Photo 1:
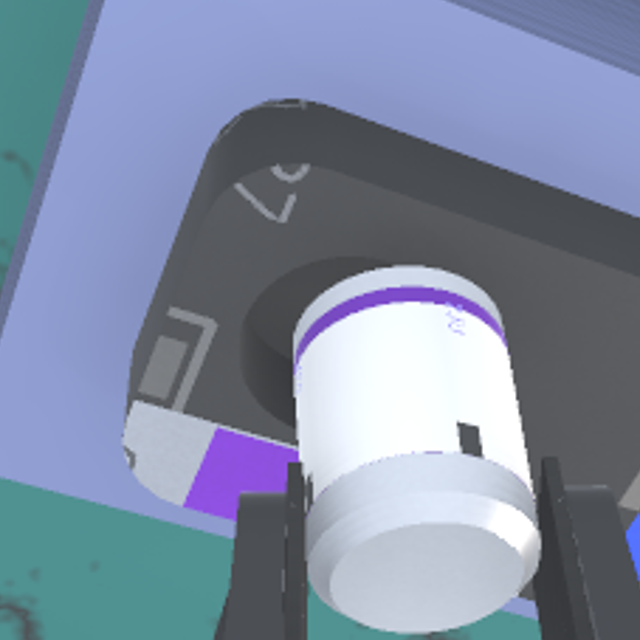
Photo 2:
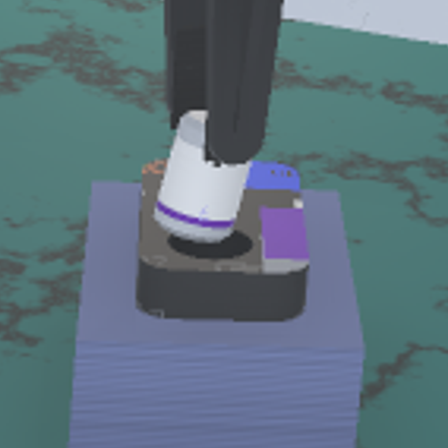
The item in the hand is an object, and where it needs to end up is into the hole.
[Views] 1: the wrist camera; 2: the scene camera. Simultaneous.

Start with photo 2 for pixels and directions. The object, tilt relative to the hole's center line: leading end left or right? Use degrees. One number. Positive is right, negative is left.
-11
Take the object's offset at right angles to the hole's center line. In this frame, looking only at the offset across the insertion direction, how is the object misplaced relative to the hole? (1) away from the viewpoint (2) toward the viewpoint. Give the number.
1
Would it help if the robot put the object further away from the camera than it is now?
No
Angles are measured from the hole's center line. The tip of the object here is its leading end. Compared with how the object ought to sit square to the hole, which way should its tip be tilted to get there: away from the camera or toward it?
Away from the camera
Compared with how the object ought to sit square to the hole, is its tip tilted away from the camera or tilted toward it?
Toward it
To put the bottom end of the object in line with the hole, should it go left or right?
right
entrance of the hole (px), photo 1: (347, 351)
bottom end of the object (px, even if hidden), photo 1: (396, 329)
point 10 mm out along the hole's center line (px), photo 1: (352, 405)
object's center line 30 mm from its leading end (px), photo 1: (424, 556)
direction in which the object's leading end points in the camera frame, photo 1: [-0.08, -0.80, 0.59]
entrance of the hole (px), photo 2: (210, 242)
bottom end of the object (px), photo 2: (190, 230)
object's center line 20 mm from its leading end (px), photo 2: (209, 163)
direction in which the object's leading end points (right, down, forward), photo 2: [-0.28, 0.96, 0.05]
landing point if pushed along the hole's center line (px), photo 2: (190, 237)
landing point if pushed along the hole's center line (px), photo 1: (395, 318)
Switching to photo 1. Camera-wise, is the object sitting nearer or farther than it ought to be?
nearer
